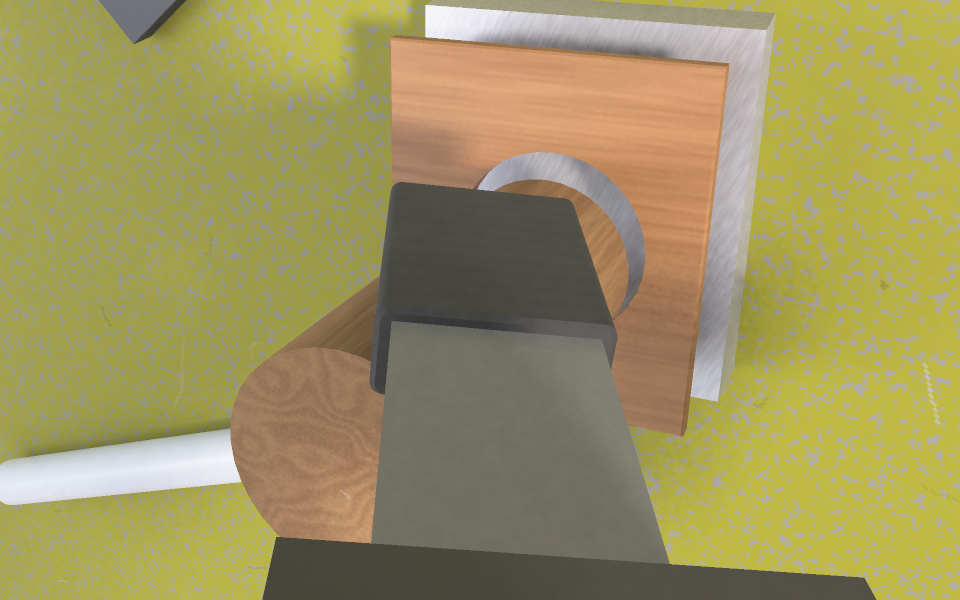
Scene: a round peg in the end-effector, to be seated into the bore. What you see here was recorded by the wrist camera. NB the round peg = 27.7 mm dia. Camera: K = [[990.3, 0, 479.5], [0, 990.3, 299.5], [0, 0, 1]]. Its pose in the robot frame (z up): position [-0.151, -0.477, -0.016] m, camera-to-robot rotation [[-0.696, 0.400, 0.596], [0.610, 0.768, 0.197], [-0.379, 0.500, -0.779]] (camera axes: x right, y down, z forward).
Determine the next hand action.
It's lined up and straight, so guide it straight in.
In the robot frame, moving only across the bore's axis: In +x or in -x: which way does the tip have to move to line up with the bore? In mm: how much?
1 mm +x
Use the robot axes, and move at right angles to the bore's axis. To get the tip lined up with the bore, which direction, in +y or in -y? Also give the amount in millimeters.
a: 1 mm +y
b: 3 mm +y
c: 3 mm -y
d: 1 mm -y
d
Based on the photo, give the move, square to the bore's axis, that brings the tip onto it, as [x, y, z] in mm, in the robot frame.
[1.0, -0.9, 0.0]
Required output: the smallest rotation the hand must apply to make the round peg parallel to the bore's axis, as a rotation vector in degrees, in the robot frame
[0, 0, 0]
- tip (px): [541, 265]
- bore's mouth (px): [549, 247]
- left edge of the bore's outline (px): [459, 235]
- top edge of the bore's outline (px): [552, 152]
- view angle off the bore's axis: 27°
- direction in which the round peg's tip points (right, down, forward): [0.38, -0.37, 0.85]
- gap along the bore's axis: 8 mm
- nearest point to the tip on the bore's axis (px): [533, 263]
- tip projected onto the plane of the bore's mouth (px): [557, 249]
